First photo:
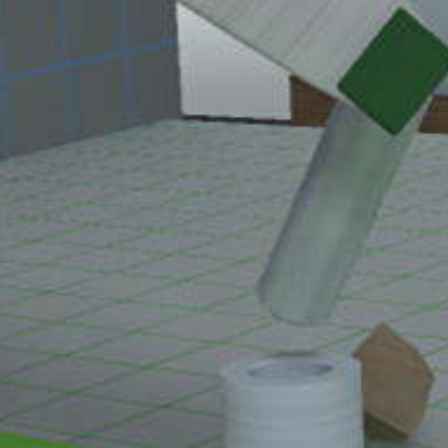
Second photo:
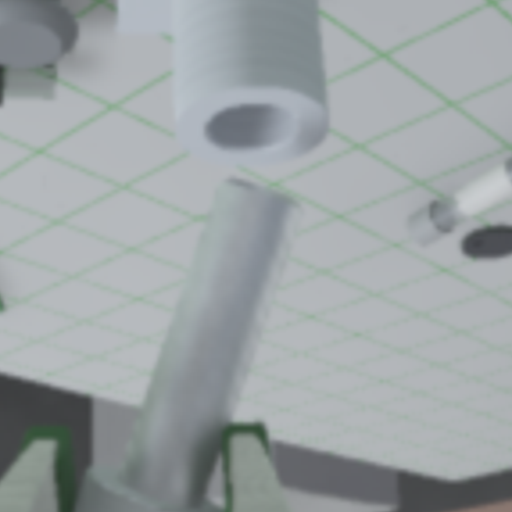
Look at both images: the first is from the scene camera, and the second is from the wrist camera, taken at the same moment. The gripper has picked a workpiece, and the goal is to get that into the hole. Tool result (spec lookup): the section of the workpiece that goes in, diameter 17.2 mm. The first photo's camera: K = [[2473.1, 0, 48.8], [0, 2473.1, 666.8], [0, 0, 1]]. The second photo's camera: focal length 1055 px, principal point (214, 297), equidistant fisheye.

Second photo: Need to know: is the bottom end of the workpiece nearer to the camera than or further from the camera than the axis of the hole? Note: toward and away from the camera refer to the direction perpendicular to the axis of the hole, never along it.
further
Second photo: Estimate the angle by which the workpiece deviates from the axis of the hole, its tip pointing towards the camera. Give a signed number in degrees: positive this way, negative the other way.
20
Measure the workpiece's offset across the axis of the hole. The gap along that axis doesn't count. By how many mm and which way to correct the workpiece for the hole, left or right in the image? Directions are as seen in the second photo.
1.5 mm left
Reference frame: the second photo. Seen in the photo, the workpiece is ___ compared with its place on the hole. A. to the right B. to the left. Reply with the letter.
A
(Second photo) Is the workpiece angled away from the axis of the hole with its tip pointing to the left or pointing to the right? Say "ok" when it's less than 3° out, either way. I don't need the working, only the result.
right
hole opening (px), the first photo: (290, 368)
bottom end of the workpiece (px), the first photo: (291, 306)
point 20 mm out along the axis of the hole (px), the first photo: (286, 276)
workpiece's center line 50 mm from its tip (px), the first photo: (381, 104)
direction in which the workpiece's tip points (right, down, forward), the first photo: [-0.30, 0.72, 0.62]
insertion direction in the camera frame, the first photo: [0.07, 0.93, 0.35]
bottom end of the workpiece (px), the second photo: (263, 190)
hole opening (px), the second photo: (252, 129)
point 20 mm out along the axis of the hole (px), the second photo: (257, 221)
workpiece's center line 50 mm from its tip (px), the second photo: (177, 439)
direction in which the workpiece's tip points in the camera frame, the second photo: [0.33, -0.95, 0.01]
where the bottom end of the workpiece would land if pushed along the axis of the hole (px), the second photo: (260, 131)
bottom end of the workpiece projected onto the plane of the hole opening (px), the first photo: (293, 366)
